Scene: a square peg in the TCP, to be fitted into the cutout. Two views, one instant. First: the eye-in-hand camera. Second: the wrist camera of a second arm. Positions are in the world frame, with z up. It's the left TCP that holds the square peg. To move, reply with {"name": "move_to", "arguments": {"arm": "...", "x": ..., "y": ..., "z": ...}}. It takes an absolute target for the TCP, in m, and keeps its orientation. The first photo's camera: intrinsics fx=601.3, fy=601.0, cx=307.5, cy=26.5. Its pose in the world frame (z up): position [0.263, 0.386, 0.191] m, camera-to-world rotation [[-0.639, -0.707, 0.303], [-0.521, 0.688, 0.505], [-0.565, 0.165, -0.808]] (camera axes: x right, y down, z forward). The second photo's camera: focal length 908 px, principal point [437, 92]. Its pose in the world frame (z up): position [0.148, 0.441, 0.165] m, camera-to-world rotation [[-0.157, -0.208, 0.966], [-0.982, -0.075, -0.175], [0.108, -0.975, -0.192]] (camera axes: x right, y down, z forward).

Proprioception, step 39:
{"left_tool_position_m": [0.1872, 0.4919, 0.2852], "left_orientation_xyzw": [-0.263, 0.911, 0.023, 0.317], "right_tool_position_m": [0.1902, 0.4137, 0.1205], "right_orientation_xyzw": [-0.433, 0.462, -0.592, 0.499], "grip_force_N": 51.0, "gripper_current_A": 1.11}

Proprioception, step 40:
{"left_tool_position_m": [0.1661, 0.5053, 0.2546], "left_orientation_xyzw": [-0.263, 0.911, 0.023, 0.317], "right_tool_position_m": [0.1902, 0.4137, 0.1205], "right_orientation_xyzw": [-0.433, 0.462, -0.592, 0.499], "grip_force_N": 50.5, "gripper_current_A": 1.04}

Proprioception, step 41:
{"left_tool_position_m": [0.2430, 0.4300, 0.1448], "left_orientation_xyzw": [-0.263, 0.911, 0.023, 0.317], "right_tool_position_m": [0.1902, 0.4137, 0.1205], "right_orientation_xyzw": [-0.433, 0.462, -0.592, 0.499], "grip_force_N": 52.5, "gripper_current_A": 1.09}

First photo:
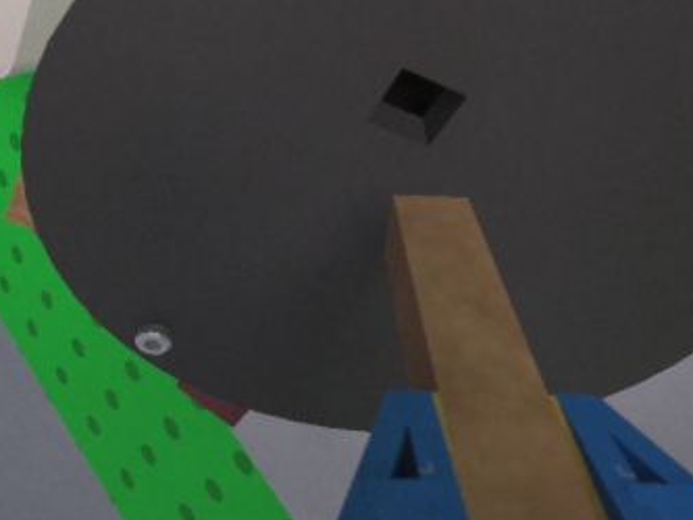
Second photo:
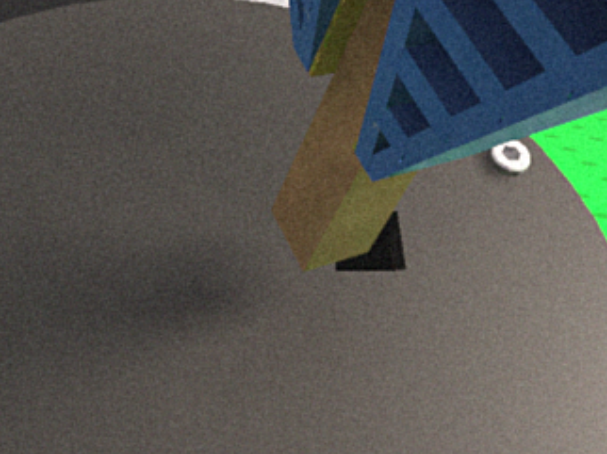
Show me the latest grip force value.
52.5 N
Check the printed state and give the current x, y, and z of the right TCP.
[0.1902, 0.4137, 0.1205]
